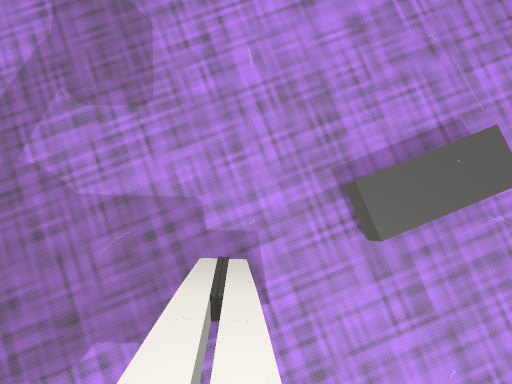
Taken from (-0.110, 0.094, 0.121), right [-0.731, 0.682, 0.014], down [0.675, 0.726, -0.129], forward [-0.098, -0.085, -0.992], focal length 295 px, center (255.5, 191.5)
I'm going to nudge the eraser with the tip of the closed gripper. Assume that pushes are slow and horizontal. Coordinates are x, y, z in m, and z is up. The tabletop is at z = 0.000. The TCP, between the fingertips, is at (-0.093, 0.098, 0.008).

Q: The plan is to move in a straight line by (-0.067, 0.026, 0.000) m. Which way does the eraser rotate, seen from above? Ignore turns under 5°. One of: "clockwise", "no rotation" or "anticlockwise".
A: no rotation

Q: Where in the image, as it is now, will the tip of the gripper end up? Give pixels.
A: (396, 198)

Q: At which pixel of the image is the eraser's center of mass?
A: (430, 183)

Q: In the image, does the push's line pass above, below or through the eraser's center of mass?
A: Through it

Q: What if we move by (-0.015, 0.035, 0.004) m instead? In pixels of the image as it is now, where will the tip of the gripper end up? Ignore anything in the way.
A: (320, 312)

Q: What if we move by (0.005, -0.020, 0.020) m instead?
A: (162, 240)

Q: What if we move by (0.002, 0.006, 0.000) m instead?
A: (230, 285)

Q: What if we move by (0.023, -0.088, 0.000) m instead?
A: (29, 140)
